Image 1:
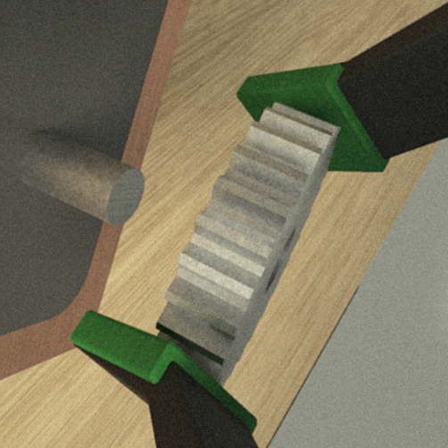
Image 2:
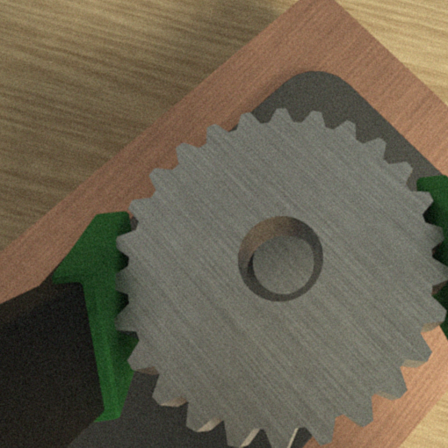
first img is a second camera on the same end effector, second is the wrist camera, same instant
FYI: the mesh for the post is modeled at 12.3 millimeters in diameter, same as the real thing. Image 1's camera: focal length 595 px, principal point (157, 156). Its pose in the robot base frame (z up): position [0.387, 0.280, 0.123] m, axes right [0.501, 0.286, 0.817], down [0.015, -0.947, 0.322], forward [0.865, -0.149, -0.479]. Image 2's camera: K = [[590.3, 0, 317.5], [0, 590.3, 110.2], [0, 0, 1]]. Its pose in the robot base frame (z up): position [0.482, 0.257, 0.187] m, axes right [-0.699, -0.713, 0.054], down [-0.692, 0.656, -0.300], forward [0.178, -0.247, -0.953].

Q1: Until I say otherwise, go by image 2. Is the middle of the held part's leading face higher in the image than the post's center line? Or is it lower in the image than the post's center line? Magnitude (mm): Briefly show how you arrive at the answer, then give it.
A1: Leading end at (284, 273), post at (283, 262)
Gap along the axis ≈ 22.6 mm
Pushed straight on, it lands at (284, 277)
Its miss has a component of 15.7 px down in the image
Scale that way ≈ 5.14 px/mm
Offset = 15.7 / 5.14 = 3.1 mm
Final answer: 3.1 mm lower
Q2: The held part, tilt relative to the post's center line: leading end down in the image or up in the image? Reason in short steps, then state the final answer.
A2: Leading end at (284, 273)
10 mm back along its center line: (281, 258)
If it were straight, that would be at (284, 271)
The difference has a component of 12.2 px up in the image
At about 6.96 px/mm, that's 12.2 / 6.96 = 1.8 mm
Its rear end leans asin(1.8 / 10) = 10° that way, so its leading end points down in the image
Final answer: Down
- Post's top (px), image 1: (126, 197)
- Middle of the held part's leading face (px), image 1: (223, 232)
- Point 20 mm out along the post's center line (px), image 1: (212, 235)
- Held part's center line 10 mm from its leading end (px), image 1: (275, 258)
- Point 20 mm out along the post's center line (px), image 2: (283, 255)
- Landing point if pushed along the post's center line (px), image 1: (122, 188)
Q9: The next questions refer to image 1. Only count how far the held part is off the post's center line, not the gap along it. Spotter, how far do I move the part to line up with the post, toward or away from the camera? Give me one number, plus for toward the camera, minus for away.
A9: -2.8 mm
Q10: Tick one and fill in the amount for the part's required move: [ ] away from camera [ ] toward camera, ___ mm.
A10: Away from camera, 2.8 mm
